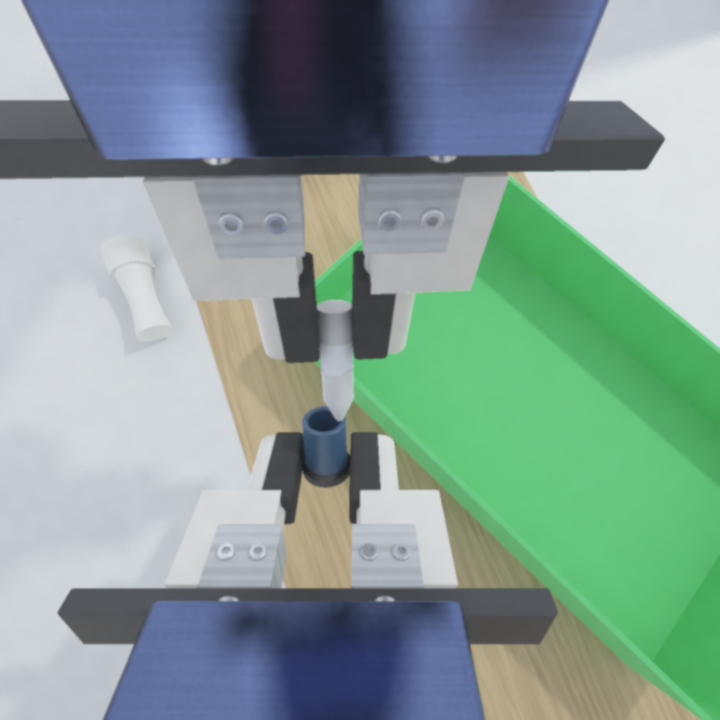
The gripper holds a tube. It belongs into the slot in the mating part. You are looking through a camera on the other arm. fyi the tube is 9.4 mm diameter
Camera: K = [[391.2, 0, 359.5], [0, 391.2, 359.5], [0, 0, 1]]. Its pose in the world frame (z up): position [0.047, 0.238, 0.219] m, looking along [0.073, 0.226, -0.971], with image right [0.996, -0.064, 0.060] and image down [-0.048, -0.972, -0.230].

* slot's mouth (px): [323, 419]
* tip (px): [339, 418]
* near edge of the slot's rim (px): [324, 430]
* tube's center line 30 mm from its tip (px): [335, 335]
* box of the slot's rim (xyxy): [307, 408, 339, 430]
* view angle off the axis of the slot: 48°
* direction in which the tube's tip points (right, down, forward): [0.01, 0.86, 0.51]
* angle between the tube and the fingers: 22°
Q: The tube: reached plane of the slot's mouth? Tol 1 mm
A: yes
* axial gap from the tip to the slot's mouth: 0 mm
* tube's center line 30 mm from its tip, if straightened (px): [336, 337]
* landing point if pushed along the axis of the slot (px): [339, 419]
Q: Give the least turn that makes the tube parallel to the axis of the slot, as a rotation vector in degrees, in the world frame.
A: [2, 0, 0]
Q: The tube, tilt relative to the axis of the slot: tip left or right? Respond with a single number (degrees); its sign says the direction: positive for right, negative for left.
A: 0
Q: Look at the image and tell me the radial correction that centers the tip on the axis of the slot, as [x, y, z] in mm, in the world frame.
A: [-5.0, 0.2, -0.2]
